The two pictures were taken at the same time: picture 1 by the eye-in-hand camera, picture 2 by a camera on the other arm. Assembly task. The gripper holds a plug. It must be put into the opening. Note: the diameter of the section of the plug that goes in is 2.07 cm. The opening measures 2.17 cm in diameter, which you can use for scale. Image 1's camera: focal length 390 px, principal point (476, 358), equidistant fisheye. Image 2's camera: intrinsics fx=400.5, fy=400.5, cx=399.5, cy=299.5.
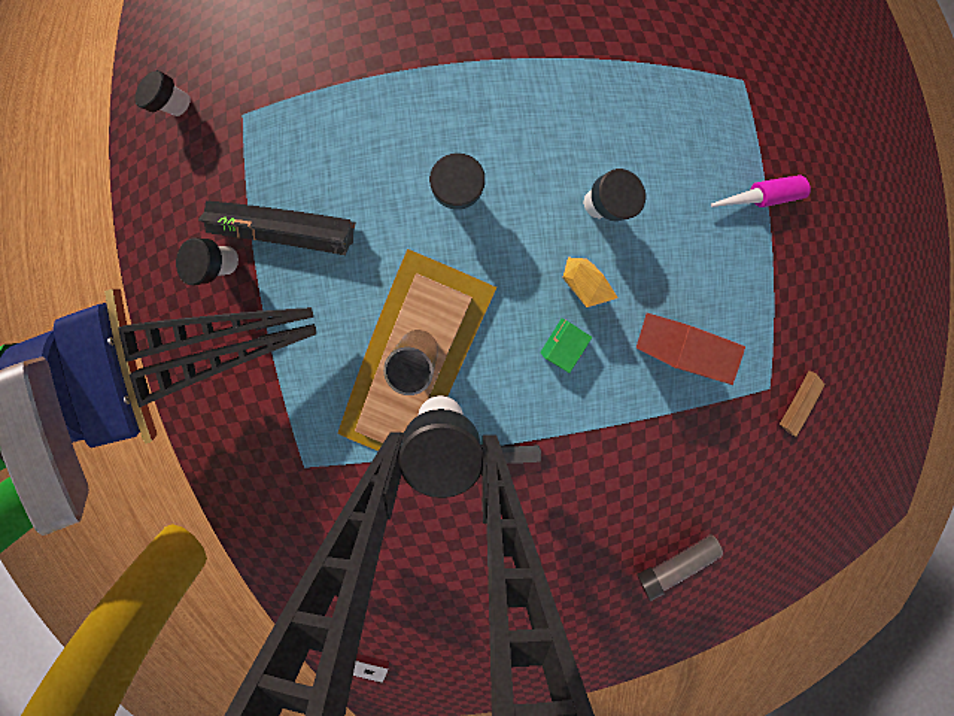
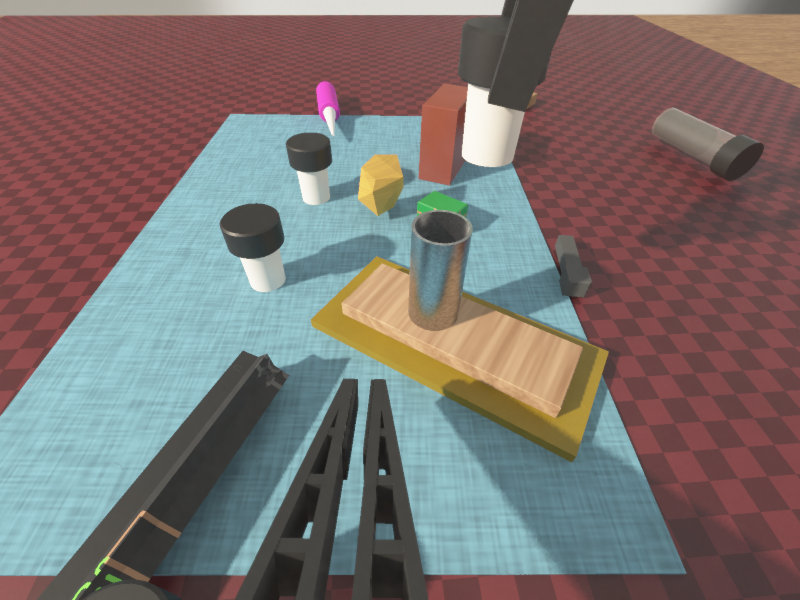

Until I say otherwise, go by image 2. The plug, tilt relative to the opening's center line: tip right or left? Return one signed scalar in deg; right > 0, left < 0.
0

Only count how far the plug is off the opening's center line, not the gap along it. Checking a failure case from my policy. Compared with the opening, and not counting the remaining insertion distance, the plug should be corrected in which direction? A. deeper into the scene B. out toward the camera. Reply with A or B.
B
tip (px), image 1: (440, 417)
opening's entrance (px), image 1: (408, 371)
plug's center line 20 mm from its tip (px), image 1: (440, 436)
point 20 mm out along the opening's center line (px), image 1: (402, 384)
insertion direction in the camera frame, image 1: [-0.05, -0.23, 0.97]
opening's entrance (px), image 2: (442, 226)
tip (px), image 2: (487, 155)
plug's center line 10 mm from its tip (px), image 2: (491, 129)
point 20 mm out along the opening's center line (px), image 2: (446, 180)
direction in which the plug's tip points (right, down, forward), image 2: [-0.02, 0.73, 0.68]
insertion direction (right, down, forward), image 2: [-0.01, 0.70, 0.71]
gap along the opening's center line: 22.9 mm
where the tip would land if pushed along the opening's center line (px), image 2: (478, 207)
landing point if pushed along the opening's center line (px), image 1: (442, 399)

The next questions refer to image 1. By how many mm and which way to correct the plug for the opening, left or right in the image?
19.6 mm left
